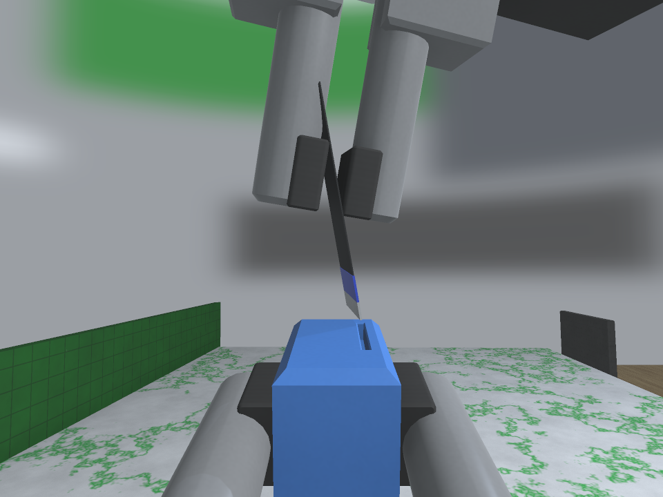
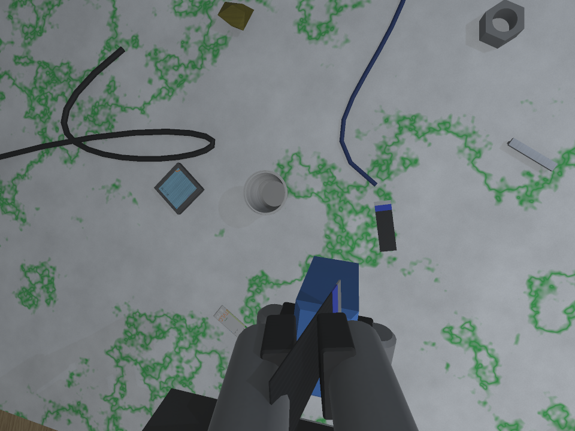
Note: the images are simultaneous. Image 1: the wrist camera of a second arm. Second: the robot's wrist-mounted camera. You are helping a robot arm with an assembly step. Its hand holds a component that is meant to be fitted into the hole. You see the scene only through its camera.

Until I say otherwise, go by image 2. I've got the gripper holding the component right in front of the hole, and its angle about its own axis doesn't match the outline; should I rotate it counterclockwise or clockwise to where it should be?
Rotate it 9° clockwise.
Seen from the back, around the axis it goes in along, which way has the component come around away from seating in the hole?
Counterclockwise
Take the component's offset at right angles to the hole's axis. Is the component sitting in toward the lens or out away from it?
in
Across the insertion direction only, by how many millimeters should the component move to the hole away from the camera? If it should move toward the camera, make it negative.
+15 mm
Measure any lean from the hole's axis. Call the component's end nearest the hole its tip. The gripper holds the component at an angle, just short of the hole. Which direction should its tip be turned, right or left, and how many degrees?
Left, 10 degrees
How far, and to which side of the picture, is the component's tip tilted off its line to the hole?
10° to the right
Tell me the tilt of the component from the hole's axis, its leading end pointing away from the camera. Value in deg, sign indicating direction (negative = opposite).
0
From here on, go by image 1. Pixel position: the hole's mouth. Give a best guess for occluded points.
(362, 334)
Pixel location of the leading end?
(353, 311)
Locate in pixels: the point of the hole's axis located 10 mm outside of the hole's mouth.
(363, 285)
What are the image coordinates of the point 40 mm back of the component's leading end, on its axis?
(324, 144)
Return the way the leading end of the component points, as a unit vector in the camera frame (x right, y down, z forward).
[0.17, 0.98, 0.09]
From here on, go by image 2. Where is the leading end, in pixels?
(340, 305)
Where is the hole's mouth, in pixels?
(337, 350)
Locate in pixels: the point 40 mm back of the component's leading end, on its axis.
(295, 385)
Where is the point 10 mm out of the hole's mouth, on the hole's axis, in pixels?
(335, 370)
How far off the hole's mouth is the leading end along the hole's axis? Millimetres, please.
1 mm
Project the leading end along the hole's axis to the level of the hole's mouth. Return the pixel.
(340, 304)
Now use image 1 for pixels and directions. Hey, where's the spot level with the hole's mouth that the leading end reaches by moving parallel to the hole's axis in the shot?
(353, 314)
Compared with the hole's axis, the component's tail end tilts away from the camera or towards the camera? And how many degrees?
towards, 1°
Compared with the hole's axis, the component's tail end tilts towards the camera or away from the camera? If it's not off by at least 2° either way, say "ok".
ok
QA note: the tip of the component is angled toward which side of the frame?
Right
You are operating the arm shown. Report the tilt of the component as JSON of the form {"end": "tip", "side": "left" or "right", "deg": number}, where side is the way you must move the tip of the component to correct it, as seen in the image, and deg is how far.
{"end": "tip", "side": "left", "deg": 10}
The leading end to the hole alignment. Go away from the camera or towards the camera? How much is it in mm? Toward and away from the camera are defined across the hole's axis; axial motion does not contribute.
towards, 15 mm
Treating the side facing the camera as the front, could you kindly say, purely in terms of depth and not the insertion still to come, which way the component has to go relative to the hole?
Toward the front
